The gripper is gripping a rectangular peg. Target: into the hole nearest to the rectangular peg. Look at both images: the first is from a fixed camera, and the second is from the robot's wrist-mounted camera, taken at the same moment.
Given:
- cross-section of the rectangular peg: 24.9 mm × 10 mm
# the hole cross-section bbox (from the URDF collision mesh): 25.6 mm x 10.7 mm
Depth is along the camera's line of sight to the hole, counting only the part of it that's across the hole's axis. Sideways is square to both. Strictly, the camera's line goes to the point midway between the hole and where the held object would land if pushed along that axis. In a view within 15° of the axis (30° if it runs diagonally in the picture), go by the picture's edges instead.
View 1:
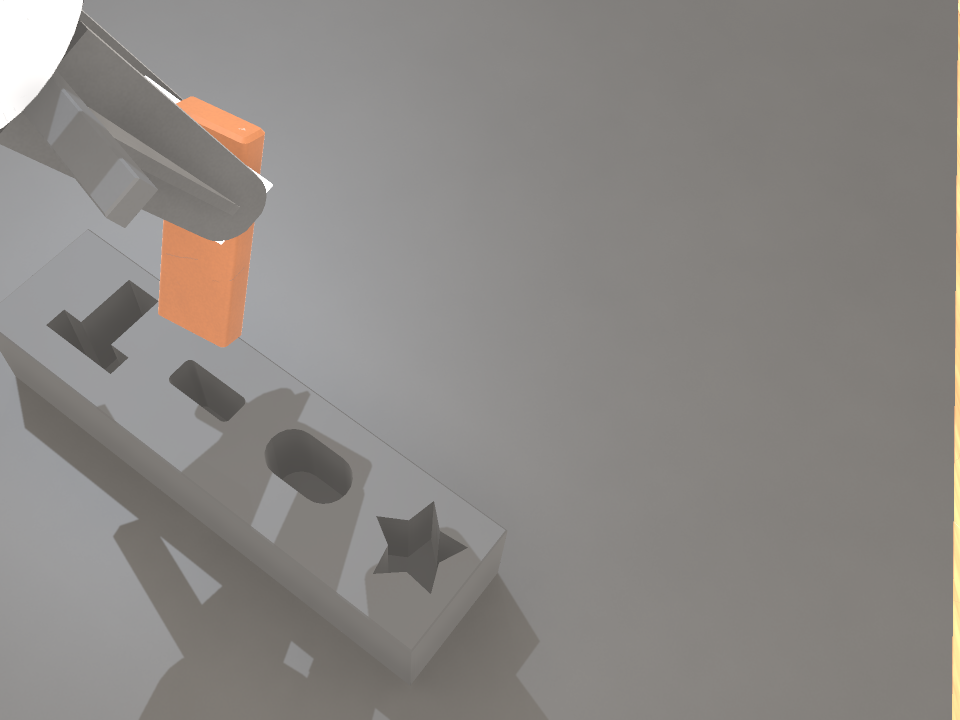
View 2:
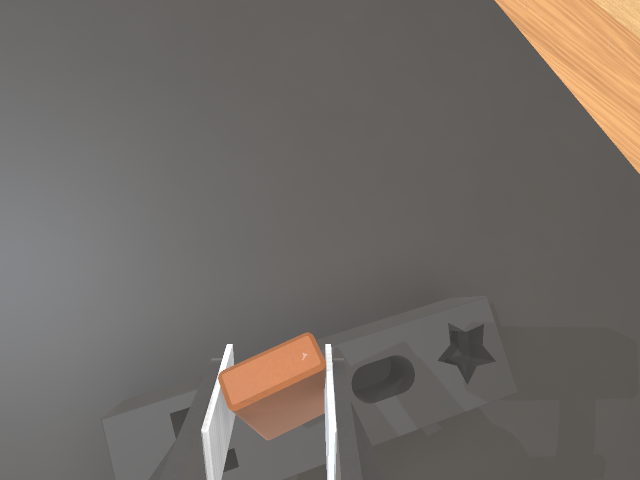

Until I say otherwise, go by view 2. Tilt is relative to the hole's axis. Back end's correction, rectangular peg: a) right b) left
a

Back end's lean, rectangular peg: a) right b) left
b

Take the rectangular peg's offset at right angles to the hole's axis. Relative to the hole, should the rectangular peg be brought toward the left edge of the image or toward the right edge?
It should be brought toward the right edge.

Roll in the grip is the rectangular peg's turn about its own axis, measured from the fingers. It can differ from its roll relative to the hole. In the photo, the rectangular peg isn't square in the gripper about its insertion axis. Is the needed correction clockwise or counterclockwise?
Clockwise

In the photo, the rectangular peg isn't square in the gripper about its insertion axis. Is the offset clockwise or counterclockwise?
Counterclockwise

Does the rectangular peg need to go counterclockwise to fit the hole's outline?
No

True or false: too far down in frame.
False

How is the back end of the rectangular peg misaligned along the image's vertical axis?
Tilted up
